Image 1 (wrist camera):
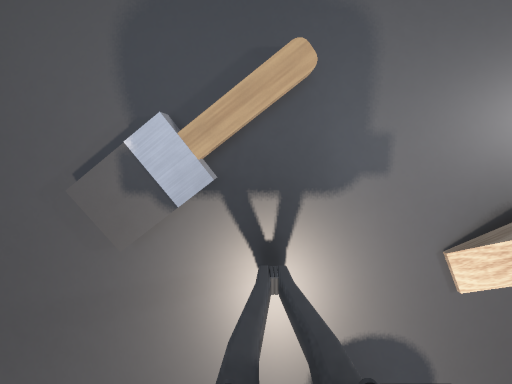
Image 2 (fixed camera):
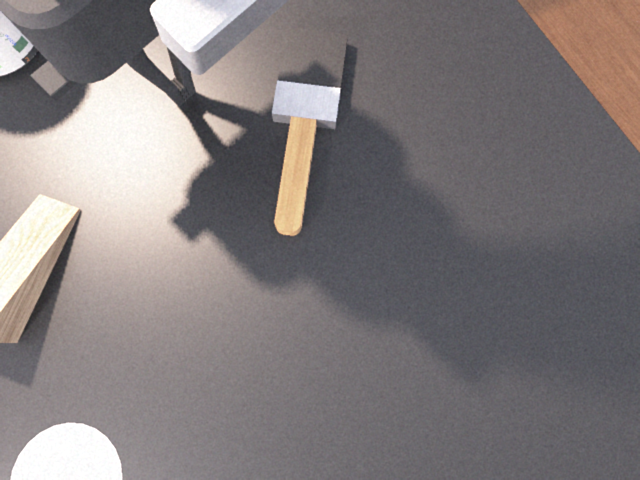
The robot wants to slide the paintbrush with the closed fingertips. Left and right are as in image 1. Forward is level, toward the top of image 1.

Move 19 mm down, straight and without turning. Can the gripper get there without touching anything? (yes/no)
no

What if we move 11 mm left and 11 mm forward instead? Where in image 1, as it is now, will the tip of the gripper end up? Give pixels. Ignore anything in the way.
(254, 257)
